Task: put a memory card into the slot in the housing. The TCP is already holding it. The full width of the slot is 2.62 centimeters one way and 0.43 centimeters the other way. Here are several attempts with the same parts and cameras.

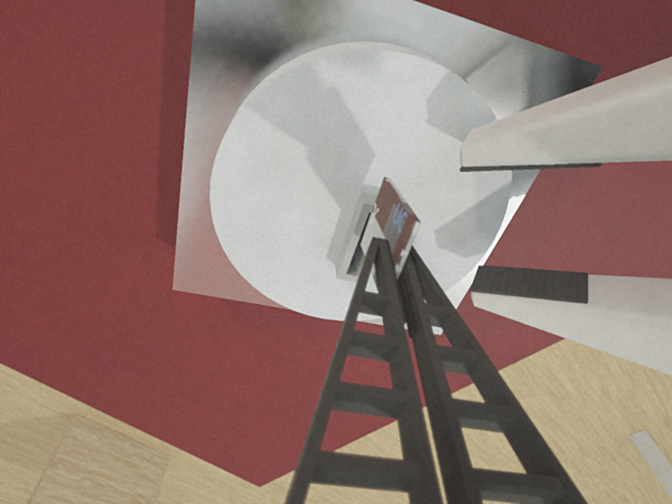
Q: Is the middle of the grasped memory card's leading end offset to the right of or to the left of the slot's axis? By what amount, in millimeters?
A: 6.3 mm right
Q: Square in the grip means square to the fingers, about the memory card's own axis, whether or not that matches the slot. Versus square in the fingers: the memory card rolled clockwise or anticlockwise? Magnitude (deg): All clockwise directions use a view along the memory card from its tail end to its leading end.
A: 0°
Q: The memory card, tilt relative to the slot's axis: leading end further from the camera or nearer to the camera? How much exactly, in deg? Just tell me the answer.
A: 5° further
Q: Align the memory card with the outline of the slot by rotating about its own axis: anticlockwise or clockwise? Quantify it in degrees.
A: 0°
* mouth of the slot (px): [362, 245]
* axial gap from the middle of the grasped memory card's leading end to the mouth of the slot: 1.5 mm

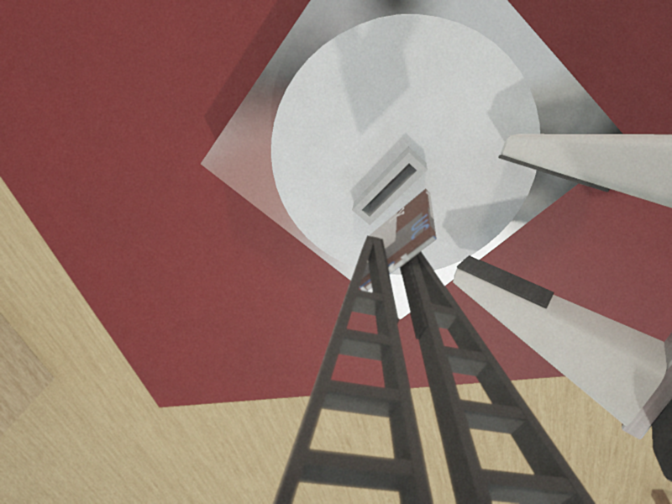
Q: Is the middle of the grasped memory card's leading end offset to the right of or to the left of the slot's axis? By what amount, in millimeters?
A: 3.6 mm right
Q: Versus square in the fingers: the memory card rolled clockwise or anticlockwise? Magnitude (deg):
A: 28° clockwise
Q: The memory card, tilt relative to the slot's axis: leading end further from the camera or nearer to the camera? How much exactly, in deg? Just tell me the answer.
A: 2° further
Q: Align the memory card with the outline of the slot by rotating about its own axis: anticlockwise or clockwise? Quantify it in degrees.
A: 4° anticlockwise
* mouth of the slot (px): [388, 190]
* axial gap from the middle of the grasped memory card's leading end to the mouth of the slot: 28.4 mm

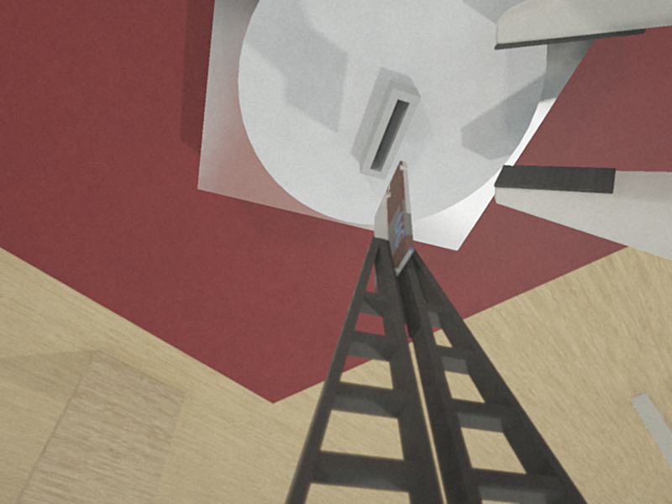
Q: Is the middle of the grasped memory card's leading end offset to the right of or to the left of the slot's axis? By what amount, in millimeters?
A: 3.5 mm left
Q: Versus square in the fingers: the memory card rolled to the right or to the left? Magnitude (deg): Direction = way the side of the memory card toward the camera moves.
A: 3° left
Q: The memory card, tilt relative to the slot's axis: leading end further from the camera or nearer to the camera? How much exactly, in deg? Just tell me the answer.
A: 10° nearer
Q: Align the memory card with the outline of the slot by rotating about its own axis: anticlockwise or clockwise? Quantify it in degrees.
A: 3° clockwise
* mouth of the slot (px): [388, 137]
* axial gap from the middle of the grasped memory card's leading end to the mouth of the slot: 24.4 mm

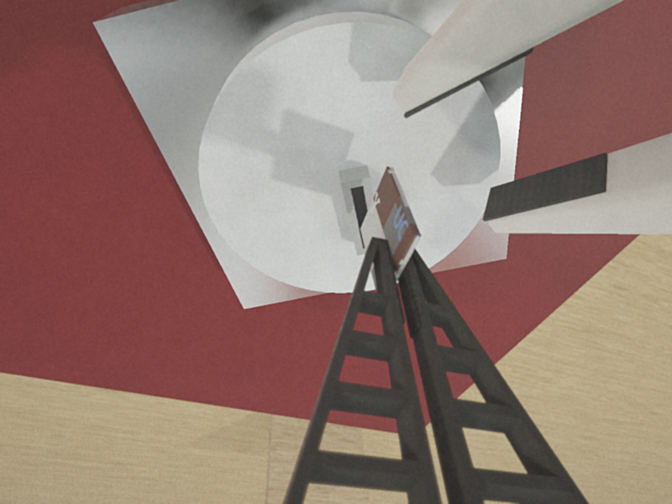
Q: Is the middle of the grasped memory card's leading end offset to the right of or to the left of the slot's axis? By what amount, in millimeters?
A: 5.4 mm right
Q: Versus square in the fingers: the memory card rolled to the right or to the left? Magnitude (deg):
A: 0°
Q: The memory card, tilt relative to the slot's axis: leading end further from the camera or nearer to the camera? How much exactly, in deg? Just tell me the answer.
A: 3° nearer
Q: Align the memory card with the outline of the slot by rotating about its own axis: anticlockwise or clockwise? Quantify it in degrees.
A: 28° anticlockwise
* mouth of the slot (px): [363, 219]
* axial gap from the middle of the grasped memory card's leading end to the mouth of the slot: 7.2 mm

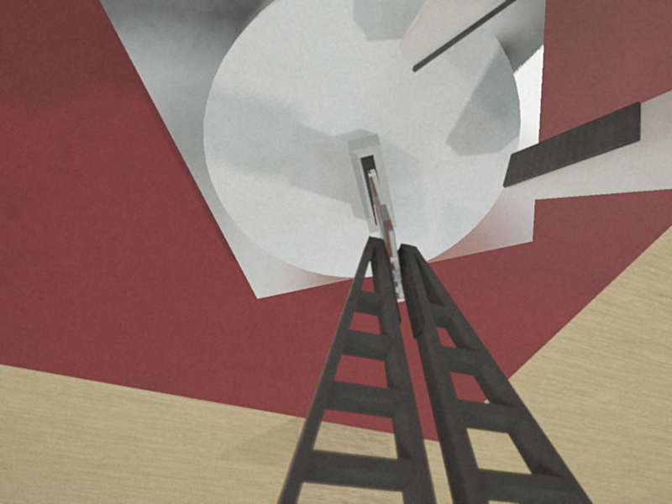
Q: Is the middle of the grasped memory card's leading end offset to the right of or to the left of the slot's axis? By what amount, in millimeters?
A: 0.0 mm
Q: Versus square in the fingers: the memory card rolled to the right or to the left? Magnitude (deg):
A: 28° left
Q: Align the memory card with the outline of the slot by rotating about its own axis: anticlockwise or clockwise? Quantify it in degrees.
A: 2° anticlockwise
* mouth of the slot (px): [374, 192]
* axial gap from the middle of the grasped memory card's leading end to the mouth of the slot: 6.8 mm

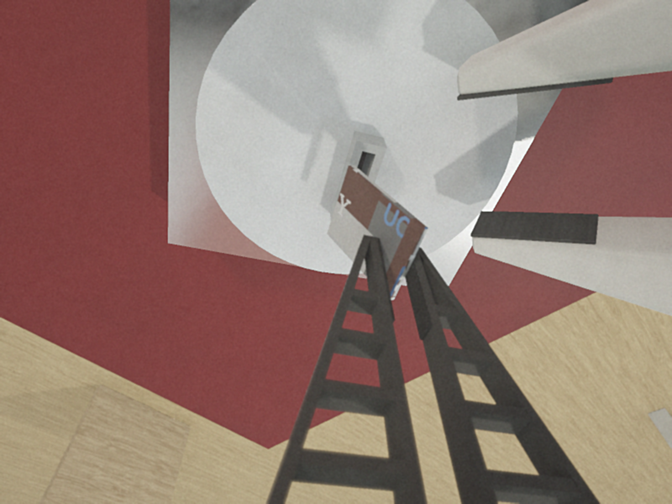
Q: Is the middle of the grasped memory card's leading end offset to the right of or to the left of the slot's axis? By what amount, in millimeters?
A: 5.8 mm left
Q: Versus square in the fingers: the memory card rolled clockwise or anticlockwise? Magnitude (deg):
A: 1° anticlockwise
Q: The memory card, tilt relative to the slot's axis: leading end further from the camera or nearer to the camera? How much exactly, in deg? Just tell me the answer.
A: 11° nearer
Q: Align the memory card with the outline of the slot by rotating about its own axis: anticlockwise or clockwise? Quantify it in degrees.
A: 2° anticlockwise
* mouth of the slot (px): [357, 189]
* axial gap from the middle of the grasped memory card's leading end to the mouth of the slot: 9.6 mm
